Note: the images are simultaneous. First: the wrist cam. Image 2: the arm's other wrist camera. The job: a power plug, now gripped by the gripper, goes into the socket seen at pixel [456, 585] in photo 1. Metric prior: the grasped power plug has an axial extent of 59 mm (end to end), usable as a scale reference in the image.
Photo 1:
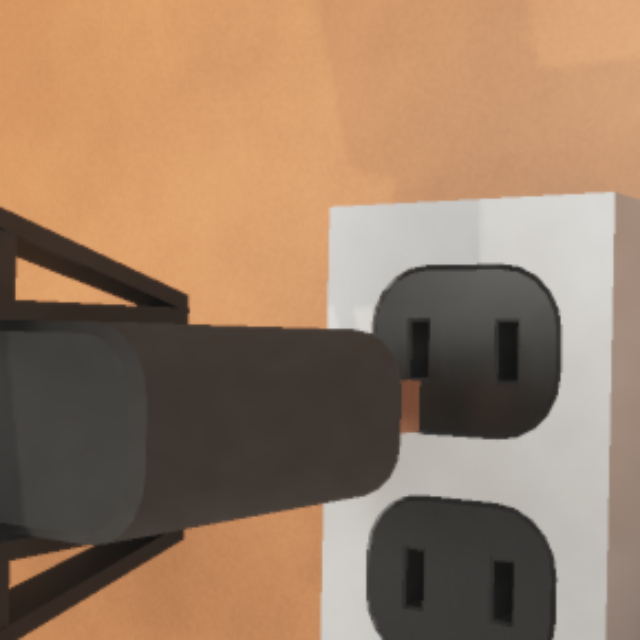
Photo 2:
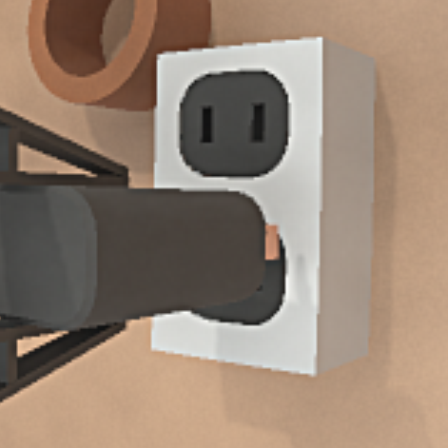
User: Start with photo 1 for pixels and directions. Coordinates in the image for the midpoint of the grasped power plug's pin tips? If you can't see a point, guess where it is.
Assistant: [372, 403]
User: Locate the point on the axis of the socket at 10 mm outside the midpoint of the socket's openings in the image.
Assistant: [416, 598]
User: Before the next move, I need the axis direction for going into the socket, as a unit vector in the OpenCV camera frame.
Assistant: [0.56, 0.01, 0.83]
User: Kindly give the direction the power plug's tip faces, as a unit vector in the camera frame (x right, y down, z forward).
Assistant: [0.56, 0.01, 0.83]
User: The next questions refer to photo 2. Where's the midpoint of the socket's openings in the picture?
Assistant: [231, 124]
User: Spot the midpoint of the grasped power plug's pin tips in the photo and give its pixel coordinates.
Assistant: [247, 239]
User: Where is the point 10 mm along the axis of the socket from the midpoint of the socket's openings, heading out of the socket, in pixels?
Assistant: [202, 119]
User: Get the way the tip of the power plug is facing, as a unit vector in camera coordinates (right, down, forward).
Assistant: [0.56, 0.01, 0.83]
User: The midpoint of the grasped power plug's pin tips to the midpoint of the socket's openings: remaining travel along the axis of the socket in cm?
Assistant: 0.69 cm
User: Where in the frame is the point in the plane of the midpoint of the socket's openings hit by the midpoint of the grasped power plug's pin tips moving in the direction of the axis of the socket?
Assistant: [266, 238]
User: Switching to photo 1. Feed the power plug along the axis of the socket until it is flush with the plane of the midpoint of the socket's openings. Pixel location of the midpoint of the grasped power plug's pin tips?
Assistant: [400, 401]
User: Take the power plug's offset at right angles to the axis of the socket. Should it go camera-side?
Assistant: Yes.
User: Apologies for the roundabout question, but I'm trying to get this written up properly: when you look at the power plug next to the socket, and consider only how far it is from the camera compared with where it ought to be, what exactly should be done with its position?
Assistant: Move it closer to the camera
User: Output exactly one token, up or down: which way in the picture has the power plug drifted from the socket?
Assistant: up
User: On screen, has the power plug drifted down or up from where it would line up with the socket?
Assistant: Up
